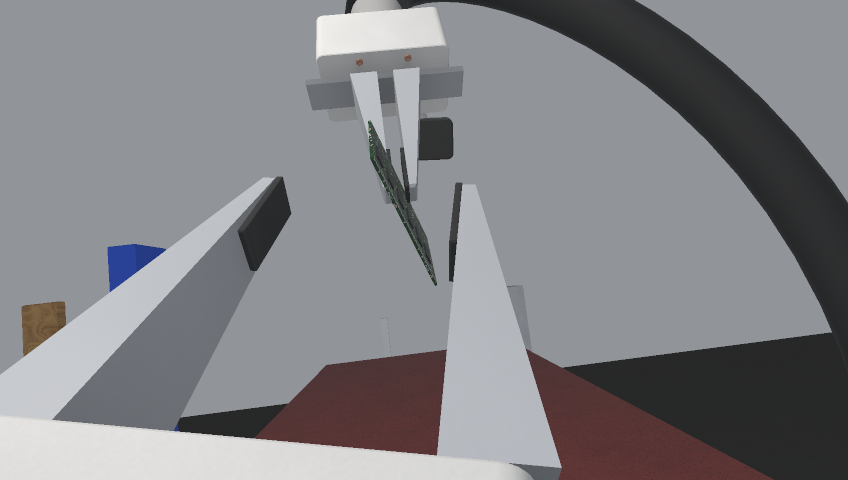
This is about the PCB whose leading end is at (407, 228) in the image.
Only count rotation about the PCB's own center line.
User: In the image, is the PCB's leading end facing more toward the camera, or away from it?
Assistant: Toward

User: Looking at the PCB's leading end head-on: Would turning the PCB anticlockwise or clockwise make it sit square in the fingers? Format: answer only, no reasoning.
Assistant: Clockwise
